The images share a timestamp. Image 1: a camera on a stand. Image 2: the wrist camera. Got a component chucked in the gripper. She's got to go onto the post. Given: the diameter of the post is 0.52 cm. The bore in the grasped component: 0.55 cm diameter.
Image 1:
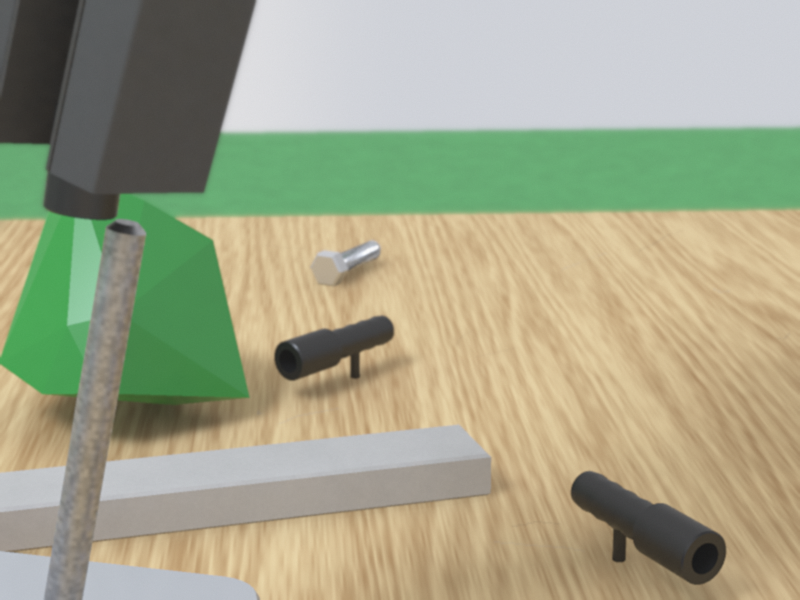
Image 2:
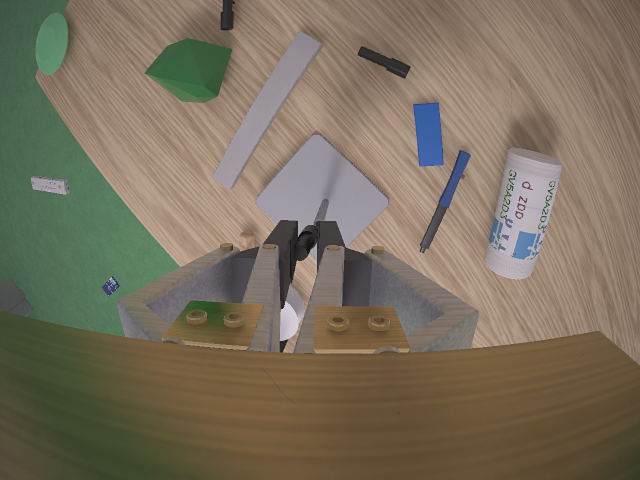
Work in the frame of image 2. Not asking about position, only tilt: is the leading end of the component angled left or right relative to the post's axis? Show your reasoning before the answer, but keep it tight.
Leading end at x=311, y=233
30 mm back along its center line: x=300, y=251
If it were straight, that would be at x=304, y=251
The difference has a component of 3.7 px left
At about 2.32 px/mm, that's 3.7 / 2.32 = 1.6 mm
Its tail end leans asin(1.6 / 30) = 3° that way, so its leading end points right
Answer: Right
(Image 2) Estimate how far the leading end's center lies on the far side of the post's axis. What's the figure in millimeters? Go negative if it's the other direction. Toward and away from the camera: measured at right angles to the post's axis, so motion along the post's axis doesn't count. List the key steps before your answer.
Image 2: leading end at x=311, y=233, post at x=318, y=224
Image 1: leading end at x=79, y=212, post at x=127, y=222
Let g be the gap along the axis, d the offset away from image 2's camera, and s the offset to the right in image 2
s ≈ -1.8 mm
In image 2 it looks 5.8 mm out along the axis: 0.25 g + 0.97 d + 0.02 s = 5.8
In image 1 it looks 0.2 mm out along the axis: 0.98 g - 0.1 d - 0.19 s = 0.2
Solving: g = 0.5 mm, d = 5.9 mm
Answer: 5.9
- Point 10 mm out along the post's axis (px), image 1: x=140, y=146
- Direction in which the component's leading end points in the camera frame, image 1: [-0.17, 0.97, 0.19]
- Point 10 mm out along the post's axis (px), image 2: x=316, y=228
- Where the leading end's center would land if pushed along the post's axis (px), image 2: x=311, y=233
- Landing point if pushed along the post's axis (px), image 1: x=79, y=215
